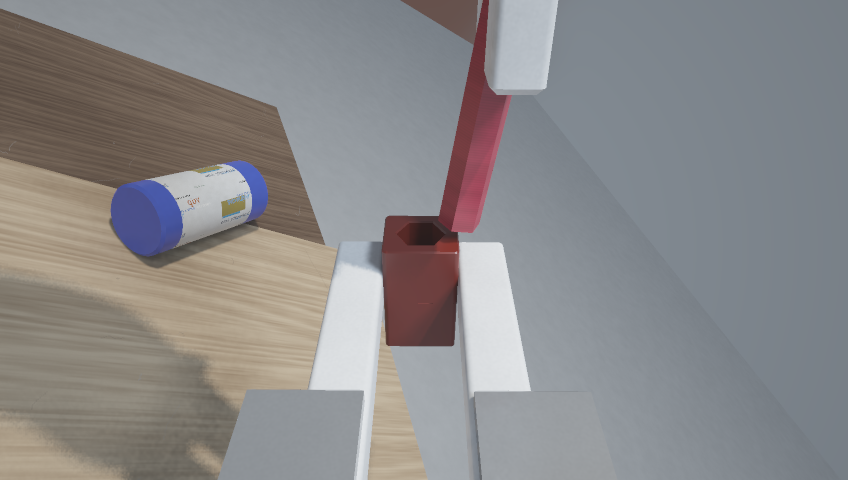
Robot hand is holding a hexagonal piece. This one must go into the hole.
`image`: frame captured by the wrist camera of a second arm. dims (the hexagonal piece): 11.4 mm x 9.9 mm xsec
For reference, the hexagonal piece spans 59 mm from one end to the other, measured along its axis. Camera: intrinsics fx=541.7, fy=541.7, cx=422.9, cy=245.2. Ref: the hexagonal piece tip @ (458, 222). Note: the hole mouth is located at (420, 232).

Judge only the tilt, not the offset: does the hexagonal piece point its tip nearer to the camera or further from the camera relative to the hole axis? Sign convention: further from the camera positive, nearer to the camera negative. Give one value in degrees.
-1
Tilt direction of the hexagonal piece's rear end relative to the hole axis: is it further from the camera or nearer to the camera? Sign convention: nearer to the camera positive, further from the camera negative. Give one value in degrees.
-1
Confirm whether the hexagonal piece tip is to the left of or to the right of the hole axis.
right
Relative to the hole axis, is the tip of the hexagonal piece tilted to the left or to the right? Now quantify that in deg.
left, 9°
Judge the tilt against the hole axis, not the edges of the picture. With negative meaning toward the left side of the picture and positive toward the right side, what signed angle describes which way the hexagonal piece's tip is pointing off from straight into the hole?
-9°
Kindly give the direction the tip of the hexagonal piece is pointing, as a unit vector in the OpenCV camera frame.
[-0.16, 0.82, 0.56]
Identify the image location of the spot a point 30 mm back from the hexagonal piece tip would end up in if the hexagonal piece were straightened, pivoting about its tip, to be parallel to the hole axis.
(464, 114)
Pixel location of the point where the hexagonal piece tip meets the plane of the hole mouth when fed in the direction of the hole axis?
(458, 233)
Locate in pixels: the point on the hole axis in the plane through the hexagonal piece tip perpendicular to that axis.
(420, 221)
